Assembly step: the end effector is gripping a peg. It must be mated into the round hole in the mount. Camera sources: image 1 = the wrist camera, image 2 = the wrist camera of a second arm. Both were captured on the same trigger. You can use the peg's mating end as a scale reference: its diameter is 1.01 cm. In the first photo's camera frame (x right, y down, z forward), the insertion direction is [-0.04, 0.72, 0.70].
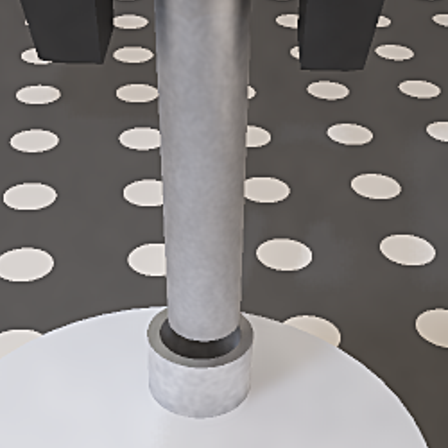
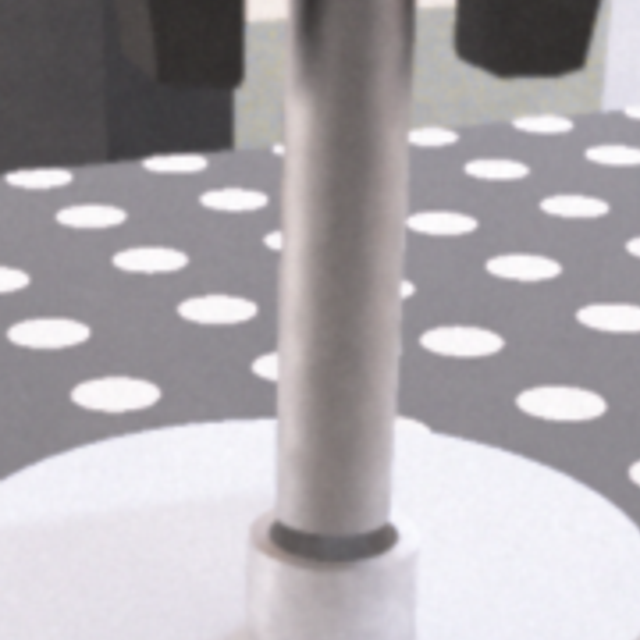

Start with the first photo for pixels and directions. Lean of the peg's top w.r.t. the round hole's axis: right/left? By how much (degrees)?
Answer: left, 1°
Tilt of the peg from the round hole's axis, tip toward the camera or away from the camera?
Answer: away
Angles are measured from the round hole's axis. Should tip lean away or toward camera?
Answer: toward
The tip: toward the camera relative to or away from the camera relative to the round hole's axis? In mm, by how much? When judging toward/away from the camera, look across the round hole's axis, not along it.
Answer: away, 1 mm
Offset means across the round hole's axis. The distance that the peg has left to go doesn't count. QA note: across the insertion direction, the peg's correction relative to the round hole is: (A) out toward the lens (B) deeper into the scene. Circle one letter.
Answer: A
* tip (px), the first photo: (203, 317)
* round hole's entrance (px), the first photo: (200, 332)
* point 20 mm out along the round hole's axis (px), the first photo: (203, 208)
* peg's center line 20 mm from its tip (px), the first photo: (203, 192)
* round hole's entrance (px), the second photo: (334, 533)
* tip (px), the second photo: (332, 512)
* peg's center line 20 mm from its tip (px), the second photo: (340, 286)
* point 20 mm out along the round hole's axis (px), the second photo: (340, 313)
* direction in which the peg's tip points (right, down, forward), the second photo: [-0.02, 0.89, 0.46]
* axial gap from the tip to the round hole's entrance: 2 mm
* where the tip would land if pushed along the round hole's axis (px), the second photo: (331, 537)
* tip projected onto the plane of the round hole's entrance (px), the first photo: (203, 330)
